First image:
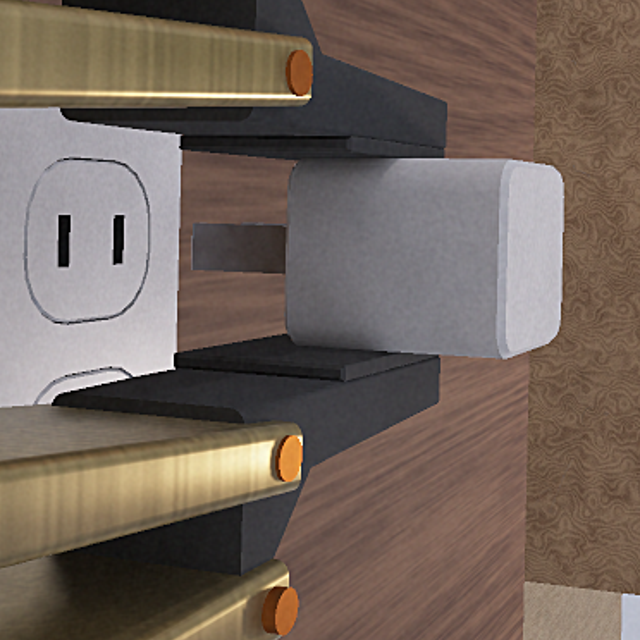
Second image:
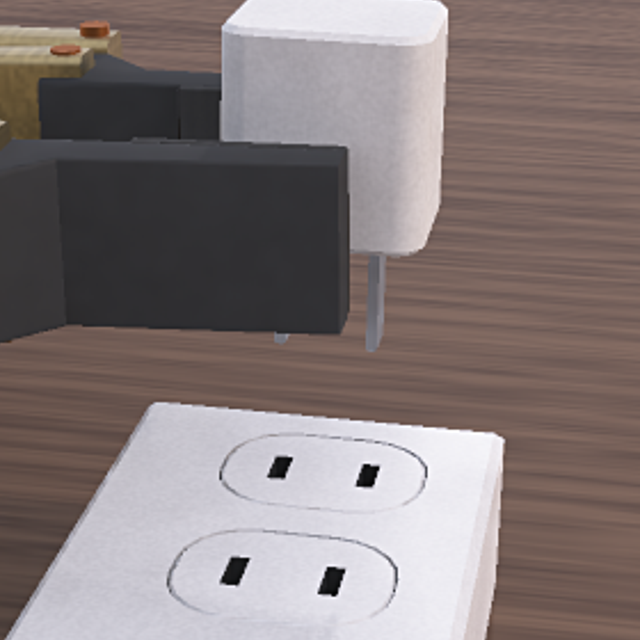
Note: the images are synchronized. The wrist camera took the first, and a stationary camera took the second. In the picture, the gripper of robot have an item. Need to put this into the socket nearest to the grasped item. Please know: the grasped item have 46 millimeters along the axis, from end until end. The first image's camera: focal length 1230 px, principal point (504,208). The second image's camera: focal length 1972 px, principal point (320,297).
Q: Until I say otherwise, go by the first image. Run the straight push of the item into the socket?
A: Yes. It's lined up and straight, so guide it straight in.
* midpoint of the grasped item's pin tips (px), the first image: (218,245)
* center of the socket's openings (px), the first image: (92,240)
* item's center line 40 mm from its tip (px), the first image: (490,255)
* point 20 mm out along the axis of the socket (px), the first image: (214,245)
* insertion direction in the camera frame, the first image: [-0.95, -0.03, 0.30]
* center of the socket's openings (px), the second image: (323,471)
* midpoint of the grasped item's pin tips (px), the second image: (329,339)
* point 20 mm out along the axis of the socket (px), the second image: (327,342)
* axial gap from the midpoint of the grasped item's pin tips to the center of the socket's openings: 20.4 mm
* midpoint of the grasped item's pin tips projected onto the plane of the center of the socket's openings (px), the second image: (325,471)
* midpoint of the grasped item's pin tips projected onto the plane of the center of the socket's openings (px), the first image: (93,240)
